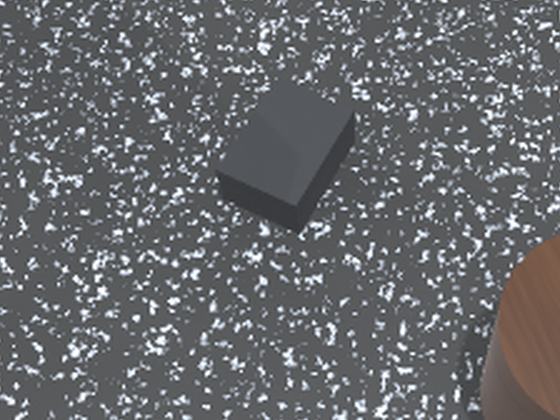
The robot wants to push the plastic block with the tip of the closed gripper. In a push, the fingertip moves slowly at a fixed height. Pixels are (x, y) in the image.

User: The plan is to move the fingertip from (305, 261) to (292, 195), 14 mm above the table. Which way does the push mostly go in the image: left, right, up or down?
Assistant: up

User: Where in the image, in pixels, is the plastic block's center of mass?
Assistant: (288, 155)

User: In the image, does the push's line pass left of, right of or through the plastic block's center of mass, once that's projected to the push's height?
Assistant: Through it

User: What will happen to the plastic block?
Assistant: It slides along with almost no turn.
